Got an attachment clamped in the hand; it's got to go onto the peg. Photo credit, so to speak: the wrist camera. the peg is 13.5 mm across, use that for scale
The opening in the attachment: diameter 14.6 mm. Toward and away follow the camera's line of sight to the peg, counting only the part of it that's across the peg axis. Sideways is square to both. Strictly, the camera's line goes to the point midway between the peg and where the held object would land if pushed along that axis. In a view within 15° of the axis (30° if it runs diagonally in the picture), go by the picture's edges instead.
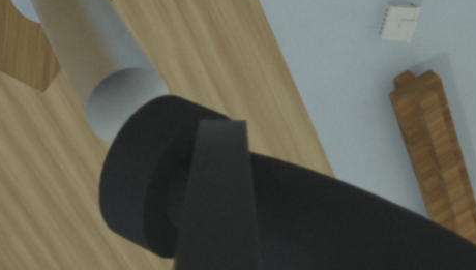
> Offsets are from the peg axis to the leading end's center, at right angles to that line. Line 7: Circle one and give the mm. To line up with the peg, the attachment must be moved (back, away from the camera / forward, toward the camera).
Back, away from the camera, 0.6 mm
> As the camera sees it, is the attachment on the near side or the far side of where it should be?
the near side
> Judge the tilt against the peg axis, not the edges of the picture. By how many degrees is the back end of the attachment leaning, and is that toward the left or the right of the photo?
29°, toward the right.
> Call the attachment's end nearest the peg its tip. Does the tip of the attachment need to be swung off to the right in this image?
Yes.
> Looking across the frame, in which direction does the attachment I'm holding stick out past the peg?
To the left.
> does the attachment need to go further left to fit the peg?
no
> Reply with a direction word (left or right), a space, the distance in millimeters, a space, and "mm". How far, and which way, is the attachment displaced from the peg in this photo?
left 1.5 mm
